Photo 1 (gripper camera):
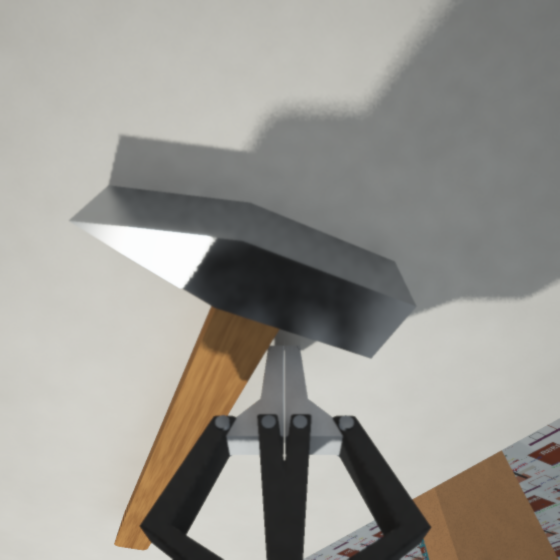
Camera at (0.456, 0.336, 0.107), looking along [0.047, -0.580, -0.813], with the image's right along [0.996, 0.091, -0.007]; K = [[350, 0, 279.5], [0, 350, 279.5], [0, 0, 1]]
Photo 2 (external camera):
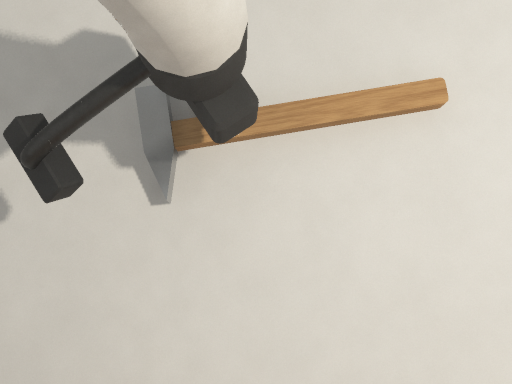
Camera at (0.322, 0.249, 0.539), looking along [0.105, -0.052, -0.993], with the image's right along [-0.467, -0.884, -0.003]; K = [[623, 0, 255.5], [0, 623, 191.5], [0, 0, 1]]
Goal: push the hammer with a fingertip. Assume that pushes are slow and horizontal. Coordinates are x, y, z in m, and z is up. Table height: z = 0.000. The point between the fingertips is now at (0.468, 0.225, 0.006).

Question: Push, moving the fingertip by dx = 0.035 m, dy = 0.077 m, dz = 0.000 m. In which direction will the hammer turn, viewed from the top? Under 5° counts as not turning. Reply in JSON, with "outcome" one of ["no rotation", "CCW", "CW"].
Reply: {"outcome": "CCW"}

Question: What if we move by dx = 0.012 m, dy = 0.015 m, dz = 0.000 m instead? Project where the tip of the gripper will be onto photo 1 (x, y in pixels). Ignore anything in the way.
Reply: (317, 331)

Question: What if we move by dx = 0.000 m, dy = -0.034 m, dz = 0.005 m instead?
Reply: (277, 413)

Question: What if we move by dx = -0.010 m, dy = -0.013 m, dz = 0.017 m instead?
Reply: (255, 407)
